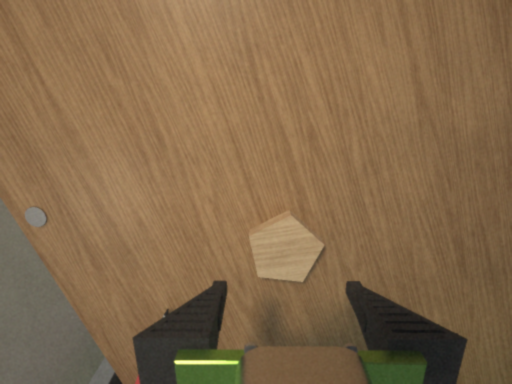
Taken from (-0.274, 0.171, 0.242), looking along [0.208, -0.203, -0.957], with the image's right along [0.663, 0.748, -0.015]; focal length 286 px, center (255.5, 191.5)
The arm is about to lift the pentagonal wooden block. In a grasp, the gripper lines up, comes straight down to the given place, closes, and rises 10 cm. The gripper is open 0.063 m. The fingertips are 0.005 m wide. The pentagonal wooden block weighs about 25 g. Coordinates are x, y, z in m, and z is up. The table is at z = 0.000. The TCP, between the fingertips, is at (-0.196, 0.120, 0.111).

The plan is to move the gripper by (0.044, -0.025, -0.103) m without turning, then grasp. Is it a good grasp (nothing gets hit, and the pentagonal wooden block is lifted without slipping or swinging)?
Yes

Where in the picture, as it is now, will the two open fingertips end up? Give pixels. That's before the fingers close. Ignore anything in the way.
(252, 265) and (320, 265)

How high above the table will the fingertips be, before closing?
0.008 m
